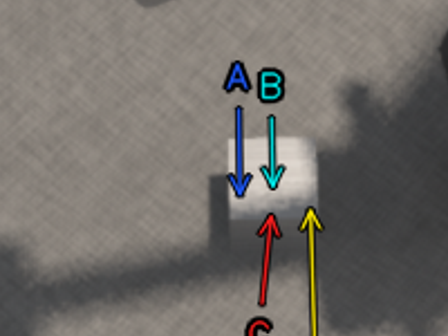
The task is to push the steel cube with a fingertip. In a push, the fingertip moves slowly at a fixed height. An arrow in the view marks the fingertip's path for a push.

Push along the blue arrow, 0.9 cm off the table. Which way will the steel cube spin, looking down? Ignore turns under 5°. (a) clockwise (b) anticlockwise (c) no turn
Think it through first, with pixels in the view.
The push goes from (238, 108) to (240, 194).
In the view, it goes mostly down.
The center of mass is at (272, 195). Projected to the push's height, it's at (272, 202).
The push's line passes left of the center of mass.
Pushing down, left of the center of mass, turns it counterclockwise.
Answer: b
